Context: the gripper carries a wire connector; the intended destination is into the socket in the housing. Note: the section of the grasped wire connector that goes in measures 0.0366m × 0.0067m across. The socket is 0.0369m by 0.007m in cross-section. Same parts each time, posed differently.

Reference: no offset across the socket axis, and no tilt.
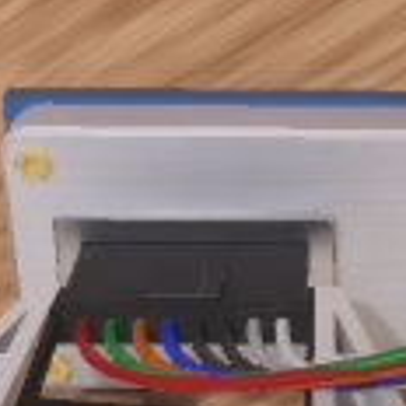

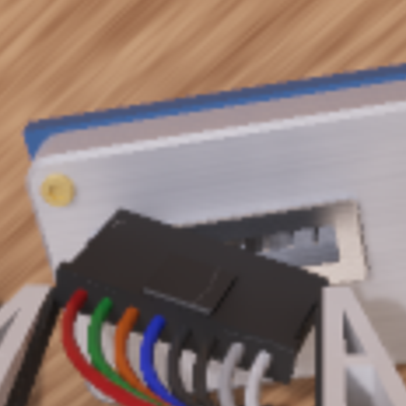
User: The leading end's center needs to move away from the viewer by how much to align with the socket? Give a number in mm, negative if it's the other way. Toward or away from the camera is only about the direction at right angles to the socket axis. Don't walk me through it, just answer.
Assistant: 2.8

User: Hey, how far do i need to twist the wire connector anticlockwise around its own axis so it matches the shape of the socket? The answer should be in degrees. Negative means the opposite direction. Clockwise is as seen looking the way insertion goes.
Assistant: 21

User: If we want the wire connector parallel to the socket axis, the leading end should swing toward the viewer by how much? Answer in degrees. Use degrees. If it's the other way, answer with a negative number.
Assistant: -6
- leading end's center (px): (220, 258)
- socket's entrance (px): (228, 259)
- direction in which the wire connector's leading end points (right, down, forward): [0.26, -0.51, 0.82]

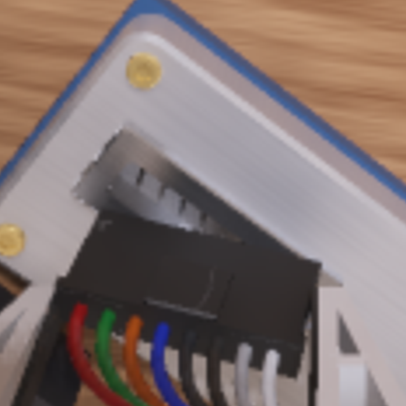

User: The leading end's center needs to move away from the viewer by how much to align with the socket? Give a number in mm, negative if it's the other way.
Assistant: 0.1

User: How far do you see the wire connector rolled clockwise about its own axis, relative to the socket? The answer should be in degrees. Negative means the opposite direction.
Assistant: -29

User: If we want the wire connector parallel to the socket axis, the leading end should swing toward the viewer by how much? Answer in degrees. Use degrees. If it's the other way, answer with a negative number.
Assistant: -12
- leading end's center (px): (209, 249)
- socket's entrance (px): (210, 241)
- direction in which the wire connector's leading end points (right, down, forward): [0.15, -0.62, 0.77]
